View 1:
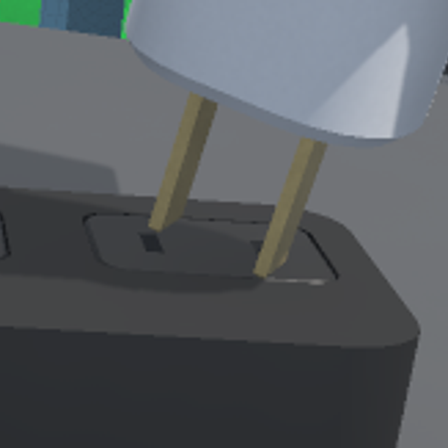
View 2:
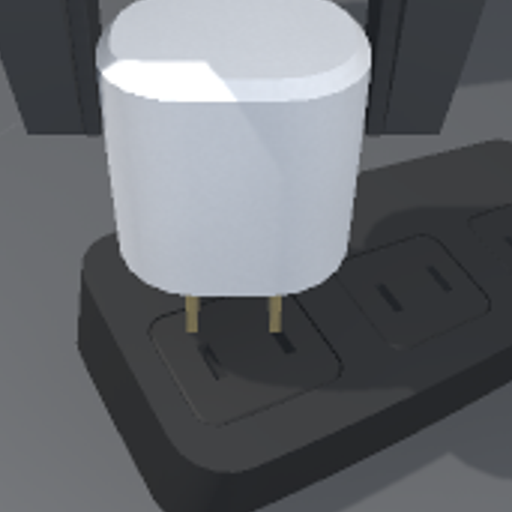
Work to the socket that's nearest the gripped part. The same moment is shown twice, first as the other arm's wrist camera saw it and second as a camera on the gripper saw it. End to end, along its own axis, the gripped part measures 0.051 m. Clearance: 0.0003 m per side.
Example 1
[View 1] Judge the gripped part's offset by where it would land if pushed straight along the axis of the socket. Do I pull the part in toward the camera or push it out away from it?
Push it out away from the camera, 5 mm.
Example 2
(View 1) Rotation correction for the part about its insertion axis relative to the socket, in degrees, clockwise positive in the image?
-30
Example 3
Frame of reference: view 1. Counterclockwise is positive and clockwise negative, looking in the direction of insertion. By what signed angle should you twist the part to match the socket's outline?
+30°
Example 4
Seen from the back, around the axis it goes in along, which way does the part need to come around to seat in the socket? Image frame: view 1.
Counterclockwise
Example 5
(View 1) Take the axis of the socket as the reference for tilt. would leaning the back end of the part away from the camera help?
yes
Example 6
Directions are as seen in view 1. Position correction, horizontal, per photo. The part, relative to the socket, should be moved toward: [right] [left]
Left
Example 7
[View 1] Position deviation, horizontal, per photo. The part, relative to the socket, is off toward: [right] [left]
Right
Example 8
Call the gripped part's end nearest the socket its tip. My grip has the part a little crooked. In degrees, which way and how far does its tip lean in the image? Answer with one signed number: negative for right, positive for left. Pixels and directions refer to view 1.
10°
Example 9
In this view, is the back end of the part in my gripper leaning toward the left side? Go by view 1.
No
